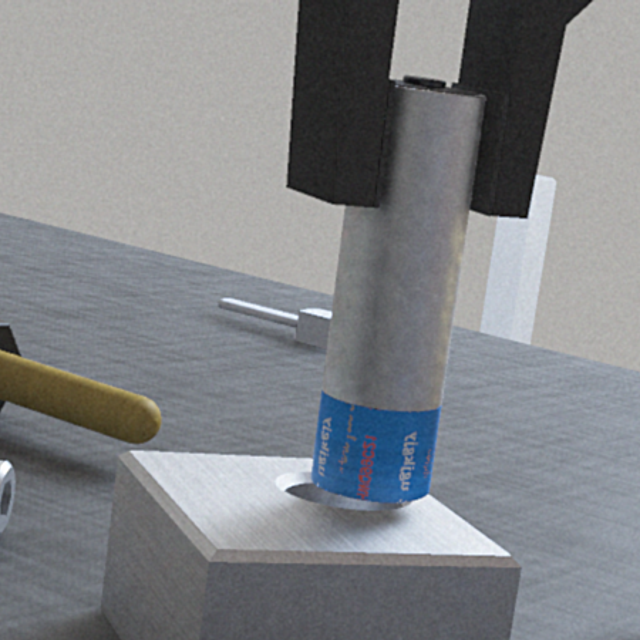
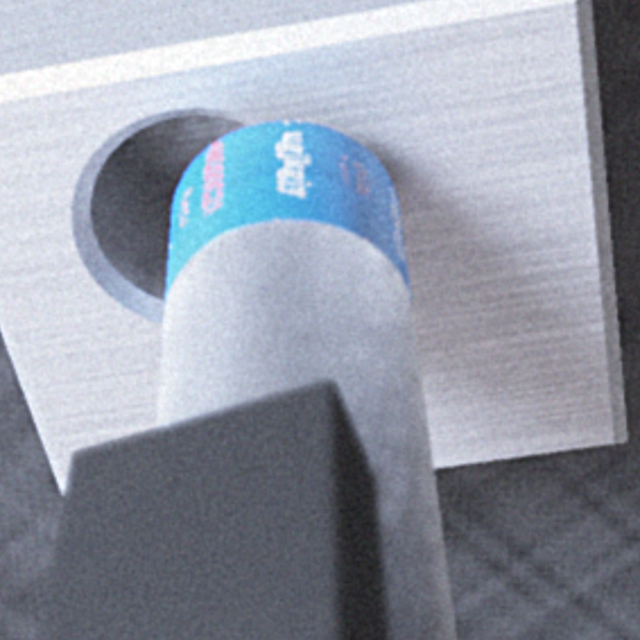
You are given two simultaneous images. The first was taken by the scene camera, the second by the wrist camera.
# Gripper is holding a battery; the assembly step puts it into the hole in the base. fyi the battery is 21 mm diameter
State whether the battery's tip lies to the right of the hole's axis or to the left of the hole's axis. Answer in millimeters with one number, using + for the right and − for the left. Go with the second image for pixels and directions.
8
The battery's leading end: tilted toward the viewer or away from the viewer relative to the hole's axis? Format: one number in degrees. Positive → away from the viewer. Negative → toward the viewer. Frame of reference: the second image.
-1
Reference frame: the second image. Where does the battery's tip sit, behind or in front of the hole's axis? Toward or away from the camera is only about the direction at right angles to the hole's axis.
In front
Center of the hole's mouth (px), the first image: (344, 490)
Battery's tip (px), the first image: (369, 486)
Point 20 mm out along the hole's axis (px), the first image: (360, 382)
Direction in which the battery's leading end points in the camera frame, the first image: [-0.15, 0.96, 0.23]
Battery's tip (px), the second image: (285, 219)
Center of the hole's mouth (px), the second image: (202, 225)
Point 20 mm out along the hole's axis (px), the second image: (189, 350)
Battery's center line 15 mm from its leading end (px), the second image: (288, 314)
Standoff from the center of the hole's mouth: 3 mm
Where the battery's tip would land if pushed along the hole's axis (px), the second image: (286, 200)
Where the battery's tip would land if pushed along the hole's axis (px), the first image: (367, 503)
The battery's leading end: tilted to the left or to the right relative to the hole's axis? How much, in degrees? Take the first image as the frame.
1 deg right
